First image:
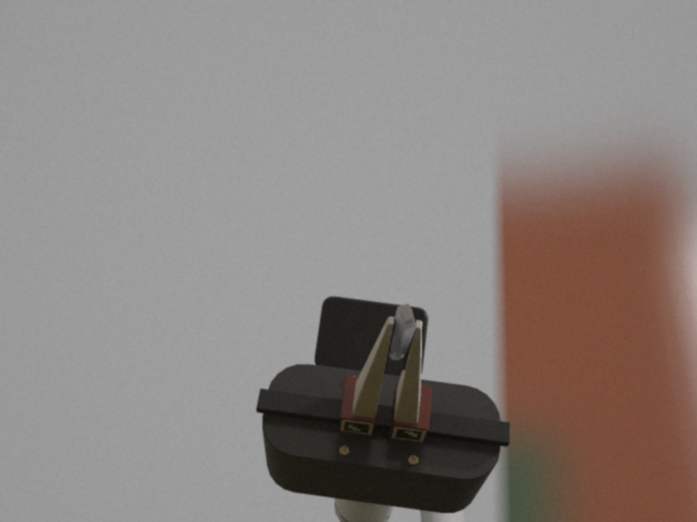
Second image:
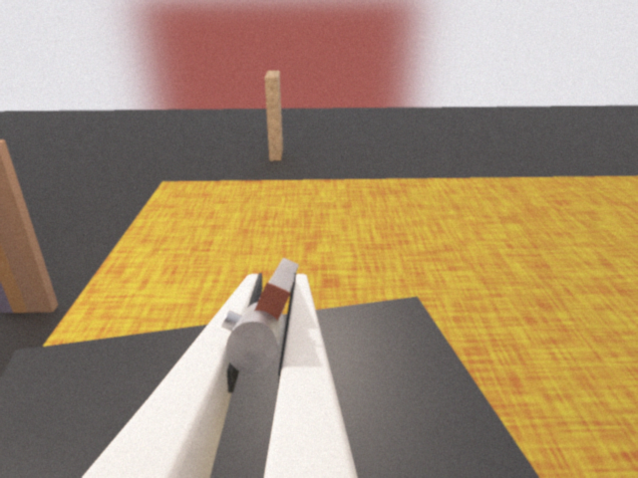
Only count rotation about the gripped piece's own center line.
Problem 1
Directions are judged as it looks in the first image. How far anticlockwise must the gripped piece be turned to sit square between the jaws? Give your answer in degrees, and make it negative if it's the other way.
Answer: -24
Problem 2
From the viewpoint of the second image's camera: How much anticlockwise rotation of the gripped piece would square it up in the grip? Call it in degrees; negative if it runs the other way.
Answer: 24
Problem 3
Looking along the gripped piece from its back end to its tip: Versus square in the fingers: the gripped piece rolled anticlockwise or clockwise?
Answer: clockwise
